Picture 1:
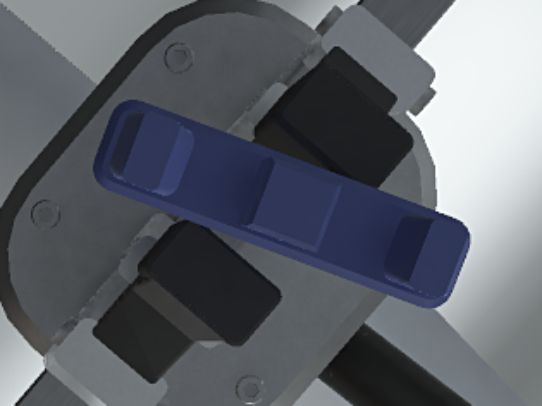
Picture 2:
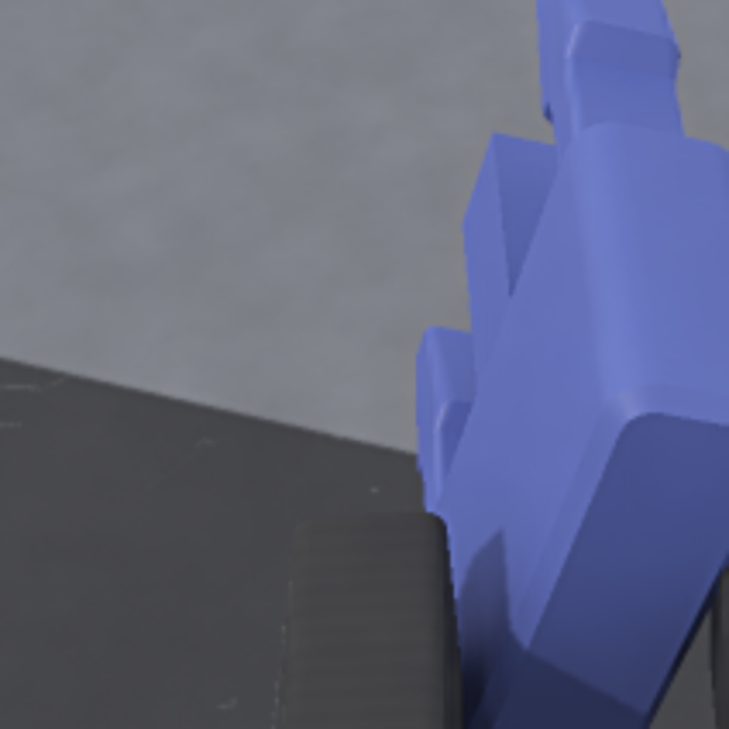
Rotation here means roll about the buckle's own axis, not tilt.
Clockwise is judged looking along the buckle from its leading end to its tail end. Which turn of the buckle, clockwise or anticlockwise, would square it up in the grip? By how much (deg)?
clockwise, 20°
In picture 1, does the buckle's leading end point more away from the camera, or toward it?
toward
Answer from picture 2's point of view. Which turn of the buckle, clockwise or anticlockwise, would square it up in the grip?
anticlockwise
